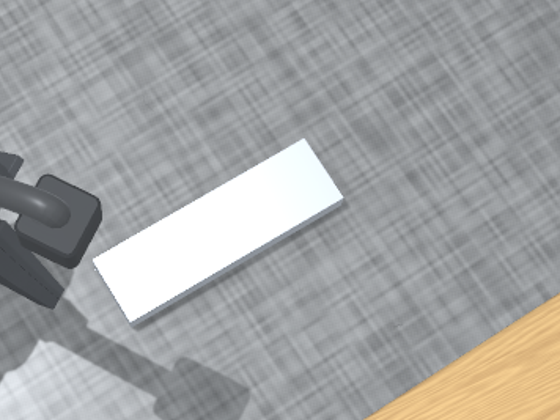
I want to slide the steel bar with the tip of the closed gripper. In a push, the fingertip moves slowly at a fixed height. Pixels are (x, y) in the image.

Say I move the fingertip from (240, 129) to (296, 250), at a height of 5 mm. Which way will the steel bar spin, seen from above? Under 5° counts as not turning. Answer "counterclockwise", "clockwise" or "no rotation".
clockwise
